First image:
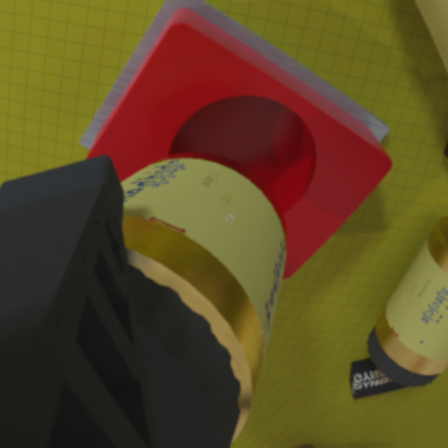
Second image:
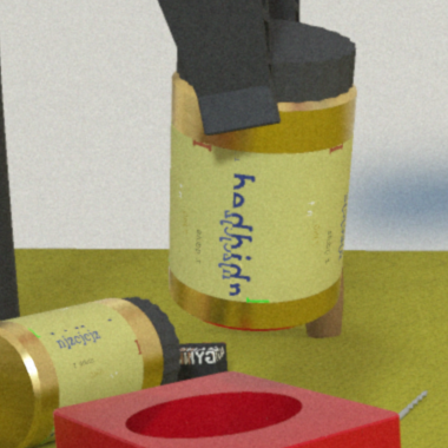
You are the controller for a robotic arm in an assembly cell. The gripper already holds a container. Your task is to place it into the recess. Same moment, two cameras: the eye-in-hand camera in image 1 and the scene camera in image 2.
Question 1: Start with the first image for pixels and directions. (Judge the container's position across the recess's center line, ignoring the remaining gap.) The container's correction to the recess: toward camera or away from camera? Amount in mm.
Toward camera, 1.5 mm.
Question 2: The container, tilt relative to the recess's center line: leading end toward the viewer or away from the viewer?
Away
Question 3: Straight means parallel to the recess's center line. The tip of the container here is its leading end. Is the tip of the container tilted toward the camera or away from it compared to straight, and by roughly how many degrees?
Away from the camera, 17°
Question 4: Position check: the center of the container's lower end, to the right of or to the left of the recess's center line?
Left
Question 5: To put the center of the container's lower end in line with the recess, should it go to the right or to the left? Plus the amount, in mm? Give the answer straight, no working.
Right, 16.7 mm
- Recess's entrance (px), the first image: [242, 166]
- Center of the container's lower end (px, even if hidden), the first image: [199, 236]
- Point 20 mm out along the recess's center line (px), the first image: [246, 193]
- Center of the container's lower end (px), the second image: [255, 292]
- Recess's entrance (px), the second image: [215, 413]
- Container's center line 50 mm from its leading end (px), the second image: [262, 155]
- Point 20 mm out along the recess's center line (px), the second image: [211, 356]
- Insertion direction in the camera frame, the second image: [0.05, 0.99, 0.10]
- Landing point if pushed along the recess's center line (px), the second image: [263, 411]
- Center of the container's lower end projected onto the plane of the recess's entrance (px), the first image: [201, 172]
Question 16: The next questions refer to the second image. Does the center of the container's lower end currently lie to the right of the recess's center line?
Yes
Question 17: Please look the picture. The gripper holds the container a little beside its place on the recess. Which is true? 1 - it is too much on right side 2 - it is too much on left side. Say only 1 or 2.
1
